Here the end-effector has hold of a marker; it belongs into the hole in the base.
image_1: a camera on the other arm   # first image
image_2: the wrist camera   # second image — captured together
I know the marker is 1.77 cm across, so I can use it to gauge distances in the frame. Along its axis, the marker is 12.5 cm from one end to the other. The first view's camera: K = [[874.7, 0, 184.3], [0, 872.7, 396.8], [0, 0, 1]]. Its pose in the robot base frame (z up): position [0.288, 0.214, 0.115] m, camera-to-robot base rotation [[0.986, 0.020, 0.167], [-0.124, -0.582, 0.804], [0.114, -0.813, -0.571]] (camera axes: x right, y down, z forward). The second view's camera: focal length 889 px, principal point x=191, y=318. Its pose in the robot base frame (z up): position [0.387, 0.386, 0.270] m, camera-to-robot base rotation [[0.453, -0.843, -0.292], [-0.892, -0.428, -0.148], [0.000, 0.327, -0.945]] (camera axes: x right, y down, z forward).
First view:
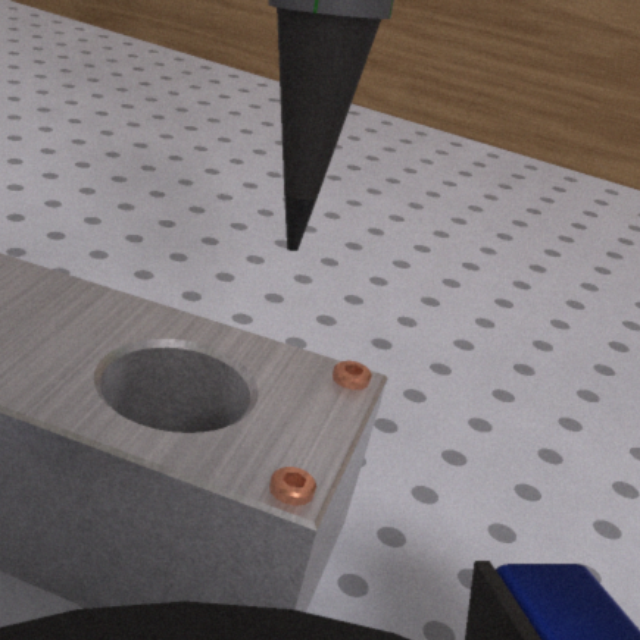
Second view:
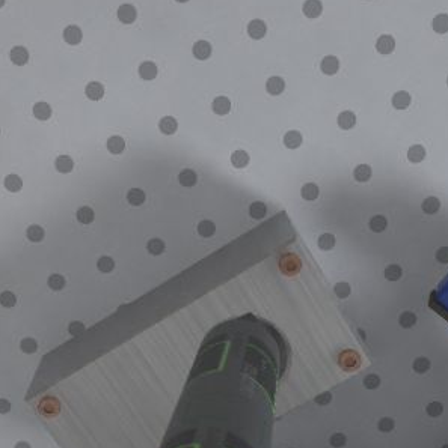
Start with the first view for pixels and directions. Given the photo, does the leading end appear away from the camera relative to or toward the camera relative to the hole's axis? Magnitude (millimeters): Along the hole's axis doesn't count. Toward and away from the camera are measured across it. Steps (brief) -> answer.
The first view: leading end at x=292, y=249, hole at x=176, y=382
The second view: leading end at x=249, y=315, hole at x=244, y=359
Let g be the gap along the axis, d the offset away from the first view's camera, and s the offset to the right in the first view
s ≈ 15.0 mm
In the first view it looks 23.9 mm out along the axis: 0.83 g + 0.56 d - 0.04 s = 23.9
In the second view it looks -10.9 mm out along the axis: 0.37 g - 0.72 d - 0.59 s = -10.9
Solving: g = 20.5 mm, d = 13.4 mm
=> away, 13.4 mm
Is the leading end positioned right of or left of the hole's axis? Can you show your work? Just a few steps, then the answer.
Leading end at x=292, y=249, hole at x=176, y=382
Gap along the axis ≈ 20.4 mm
Pushed straight in, it lands at x=271, y=354
Its miss has a component of 88.6 px right
Scale that way ≈ 5.9 px/mm
Offset = 88.6 / 5.9 = 15.0 mm
=> right
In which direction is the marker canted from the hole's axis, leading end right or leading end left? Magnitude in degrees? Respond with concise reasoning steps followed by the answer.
Leading end at x=292, y=249
30 mm back along its center line: x=322, y=53
If it were straight, that would be at x=331, y=58
The difference has a component of 7.9 px left
At about 6.92 px/mm, that's 7.9 / 6.92 = 1.1 mm
Its rear end leans asin(1.1 / 30) = 2° that way, so its leading end points right
=> right, 2°
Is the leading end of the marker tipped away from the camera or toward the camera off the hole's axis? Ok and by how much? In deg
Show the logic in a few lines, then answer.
If it were straight, the marker would be seen about 66° from end-on
It's seen about 74° from end-on
Its rear end leans 74 - 66 = 8° away from the camera, so its leading end points toward the camera
=> toward, 8°
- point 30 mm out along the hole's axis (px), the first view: x=199, y=211
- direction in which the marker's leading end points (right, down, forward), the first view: [-0.09, 0.89, 0.45]
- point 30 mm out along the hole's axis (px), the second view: x=251, y=403
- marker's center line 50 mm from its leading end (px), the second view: x=233, y=380
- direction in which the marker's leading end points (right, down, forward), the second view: [0.13, -0.27, 0.96]
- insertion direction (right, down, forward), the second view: [0.00, -0.33, 0.95]
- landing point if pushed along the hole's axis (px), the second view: x=245, y=291
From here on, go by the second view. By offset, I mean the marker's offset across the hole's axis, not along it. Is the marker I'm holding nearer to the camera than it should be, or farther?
It's nearer than it should be.
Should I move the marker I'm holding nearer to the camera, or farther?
I should move it farther.
